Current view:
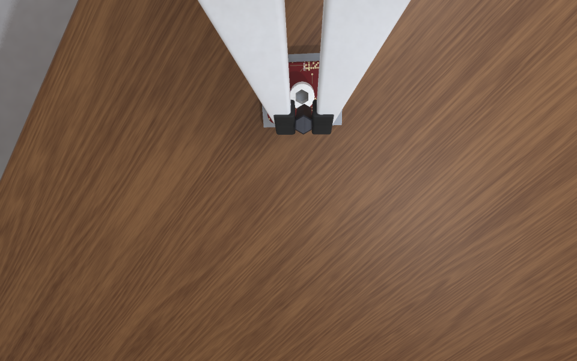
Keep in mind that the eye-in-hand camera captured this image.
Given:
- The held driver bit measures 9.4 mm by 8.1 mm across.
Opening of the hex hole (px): [301, 96]
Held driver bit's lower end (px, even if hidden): [304, 111]
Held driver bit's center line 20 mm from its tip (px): [303, 117]
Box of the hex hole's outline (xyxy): [295, 89, 308, 104]
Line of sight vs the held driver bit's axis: 9°
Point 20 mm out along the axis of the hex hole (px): [301, 102]
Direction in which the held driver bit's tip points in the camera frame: [0.06, -0.36, 0.93]
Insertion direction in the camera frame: [0.05, -0.41, 0.91]

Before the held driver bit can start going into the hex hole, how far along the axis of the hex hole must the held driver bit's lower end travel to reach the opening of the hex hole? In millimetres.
Hard to tell when looking along the axis: roughly 14 to 37 mm. A side view would help.
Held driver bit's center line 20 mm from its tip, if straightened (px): [304, 119]
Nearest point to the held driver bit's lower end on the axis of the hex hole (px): [301, 106]

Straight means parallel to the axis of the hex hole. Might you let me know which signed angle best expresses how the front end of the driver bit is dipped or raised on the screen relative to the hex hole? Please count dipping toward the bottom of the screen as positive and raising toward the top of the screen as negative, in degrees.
+3°

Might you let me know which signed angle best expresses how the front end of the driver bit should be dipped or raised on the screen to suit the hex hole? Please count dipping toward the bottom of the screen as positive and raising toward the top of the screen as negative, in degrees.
-3°

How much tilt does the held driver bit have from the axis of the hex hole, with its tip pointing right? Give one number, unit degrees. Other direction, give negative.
0

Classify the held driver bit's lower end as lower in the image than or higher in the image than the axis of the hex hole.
Lower

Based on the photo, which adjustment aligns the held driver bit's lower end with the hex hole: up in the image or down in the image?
Up

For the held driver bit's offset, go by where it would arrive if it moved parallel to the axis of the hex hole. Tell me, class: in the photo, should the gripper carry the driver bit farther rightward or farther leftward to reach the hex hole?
It should carry it farther leftward.

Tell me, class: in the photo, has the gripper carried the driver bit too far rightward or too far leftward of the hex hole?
It has carried it too far rightward.
